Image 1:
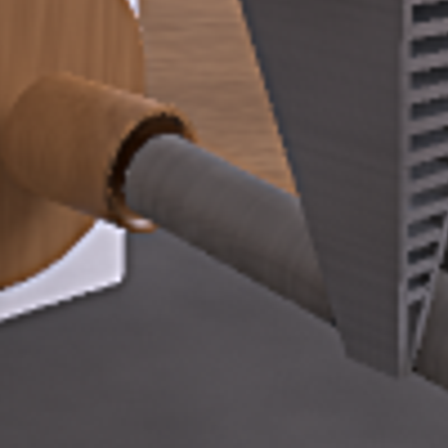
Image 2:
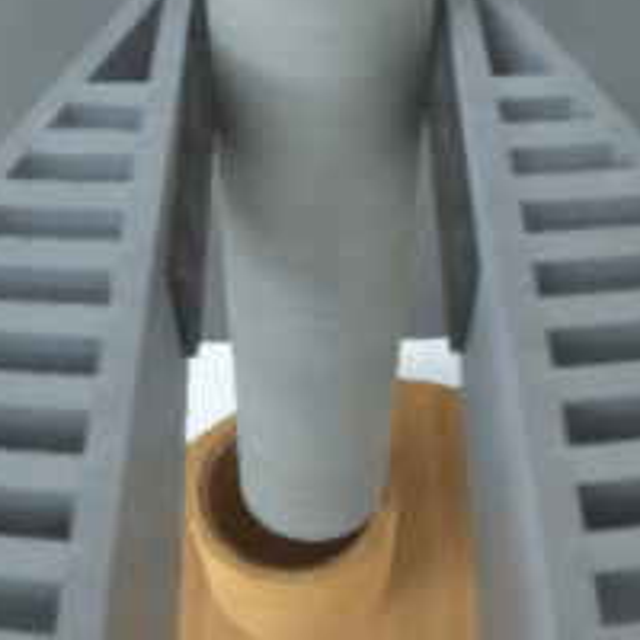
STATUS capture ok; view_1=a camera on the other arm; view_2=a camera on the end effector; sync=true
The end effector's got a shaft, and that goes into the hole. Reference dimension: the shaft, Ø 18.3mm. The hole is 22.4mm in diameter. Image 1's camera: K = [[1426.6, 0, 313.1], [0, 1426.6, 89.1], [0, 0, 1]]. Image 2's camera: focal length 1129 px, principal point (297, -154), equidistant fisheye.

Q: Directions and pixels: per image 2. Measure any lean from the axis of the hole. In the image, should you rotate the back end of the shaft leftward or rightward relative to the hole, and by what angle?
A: Leftward, 2°
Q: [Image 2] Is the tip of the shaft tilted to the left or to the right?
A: The tip is tilted to the left.
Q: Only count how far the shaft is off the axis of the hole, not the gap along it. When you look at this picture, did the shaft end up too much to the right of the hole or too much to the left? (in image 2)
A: right
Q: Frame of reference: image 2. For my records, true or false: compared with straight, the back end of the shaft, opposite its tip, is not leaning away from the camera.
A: False
